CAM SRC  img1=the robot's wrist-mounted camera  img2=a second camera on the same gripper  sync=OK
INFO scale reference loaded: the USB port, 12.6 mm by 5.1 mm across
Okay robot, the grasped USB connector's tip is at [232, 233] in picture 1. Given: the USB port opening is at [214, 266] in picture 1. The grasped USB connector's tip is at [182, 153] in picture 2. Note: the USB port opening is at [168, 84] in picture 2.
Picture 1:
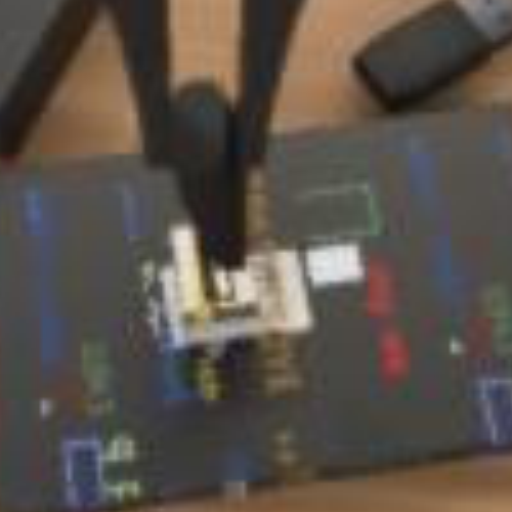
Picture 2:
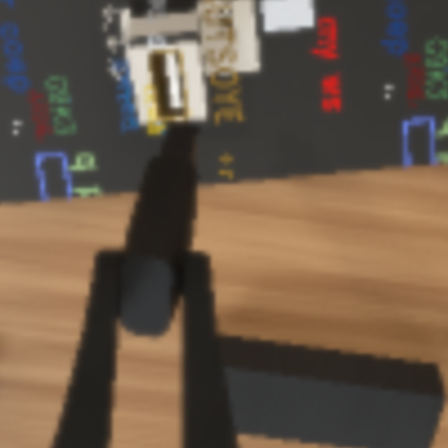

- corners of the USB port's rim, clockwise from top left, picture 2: [148, 52], [179, 49], [187, 116], [157, 119]
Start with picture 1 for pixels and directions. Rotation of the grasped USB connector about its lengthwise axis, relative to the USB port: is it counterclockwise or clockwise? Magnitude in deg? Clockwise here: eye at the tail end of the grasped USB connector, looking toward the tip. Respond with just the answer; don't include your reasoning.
clockwise, 9°
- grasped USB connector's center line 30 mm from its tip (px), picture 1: [203, 141]
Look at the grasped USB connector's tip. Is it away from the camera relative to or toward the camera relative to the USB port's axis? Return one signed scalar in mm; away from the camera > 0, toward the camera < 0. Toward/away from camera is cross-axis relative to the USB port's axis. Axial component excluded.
-2
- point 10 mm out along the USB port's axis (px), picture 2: [167, 114]
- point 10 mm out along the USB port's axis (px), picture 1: [214, 240]
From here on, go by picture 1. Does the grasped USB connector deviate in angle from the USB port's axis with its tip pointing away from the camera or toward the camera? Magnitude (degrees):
away, 1°
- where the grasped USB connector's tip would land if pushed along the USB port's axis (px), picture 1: [230, 280]
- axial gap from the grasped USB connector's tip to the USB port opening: 18 mm
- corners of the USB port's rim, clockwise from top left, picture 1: [192, 233], [223, 228], [236, 300], [204, 305]
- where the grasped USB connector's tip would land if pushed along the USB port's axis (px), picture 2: [182, 97]
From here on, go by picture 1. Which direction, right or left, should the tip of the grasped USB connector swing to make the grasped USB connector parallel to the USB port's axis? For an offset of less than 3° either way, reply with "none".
left
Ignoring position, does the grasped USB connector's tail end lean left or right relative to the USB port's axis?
left
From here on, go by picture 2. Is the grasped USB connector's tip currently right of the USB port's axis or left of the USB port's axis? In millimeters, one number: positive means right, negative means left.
2
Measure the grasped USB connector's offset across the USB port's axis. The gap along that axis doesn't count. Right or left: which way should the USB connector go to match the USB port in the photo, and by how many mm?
Left, 2 mm
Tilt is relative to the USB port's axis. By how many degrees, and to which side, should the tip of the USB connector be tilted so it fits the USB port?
8° to the left
